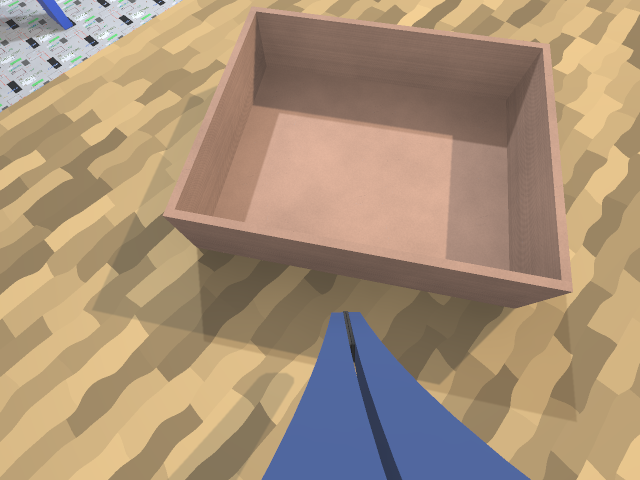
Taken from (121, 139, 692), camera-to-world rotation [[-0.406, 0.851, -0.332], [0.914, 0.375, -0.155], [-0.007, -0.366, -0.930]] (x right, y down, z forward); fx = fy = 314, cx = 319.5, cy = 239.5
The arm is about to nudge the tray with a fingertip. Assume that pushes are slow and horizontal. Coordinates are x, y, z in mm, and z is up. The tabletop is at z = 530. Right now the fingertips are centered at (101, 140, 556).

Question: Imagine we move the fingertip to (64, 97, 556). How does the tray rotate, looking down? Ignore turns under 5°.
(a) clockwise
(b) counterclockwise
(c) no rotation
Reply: a
